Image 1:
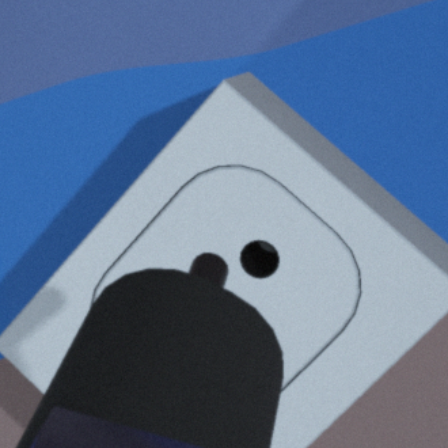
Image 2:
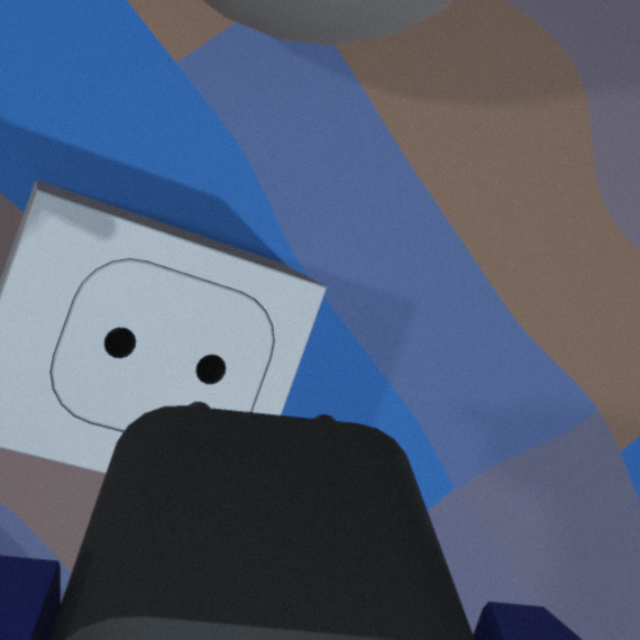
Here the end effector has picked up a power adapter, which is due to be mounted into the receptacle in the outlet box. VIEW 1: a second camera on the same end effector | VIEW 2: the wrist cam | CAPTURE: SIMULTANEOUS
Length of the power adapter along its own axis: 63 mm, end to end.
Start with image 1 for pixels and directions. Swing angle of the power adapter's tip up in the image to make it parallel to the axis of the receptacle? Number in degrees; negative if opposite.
-15
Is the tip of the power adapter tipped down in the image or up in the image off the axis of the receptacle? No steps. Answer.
Up
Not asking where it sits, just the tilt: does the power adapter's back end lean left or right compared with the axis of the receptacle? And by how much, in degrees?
0 deg
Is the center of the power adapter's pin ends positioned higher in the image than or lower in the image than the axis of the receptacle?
Higher
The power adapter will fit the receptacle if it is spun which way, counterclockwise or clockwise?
clockwise
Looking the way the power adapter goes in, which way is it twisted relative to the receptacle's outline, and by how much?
Counterclockwise, 14°
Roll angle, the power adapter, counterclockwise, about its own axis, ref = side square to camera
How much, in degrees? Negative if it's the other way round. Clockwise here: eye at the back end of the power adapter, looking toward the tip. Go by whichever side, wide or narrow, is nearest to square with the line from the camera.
-6
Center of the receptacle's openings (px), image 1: (219, 301)
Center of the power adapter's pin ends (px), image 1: (178, 328)
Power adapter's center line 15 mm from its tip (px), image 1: (151, 400)
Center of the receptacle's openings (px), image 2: (166, 356)
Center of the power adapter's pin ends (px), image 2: (261, 419)
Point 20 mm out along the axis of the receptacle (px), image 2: (183, 385)
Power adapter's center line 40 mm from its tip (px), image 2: (263, 579)
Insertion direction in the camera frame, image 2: [-0.27, -0.10, 0.96]
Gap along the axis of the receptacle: 43 mm
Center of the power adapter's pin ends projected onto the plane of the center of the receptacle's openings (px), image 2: (205, 348)
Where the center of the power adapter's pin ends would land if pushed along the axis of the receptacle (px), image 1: (231, 254)
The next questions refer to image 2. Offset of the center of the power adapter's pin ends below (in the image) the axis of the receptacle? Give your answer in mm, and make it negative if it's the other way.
-1
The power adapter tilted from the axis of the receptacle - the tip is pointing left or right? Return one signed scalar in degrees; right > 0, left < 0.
14
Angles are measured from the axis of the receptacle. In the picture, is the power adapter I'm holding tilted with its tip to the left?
No
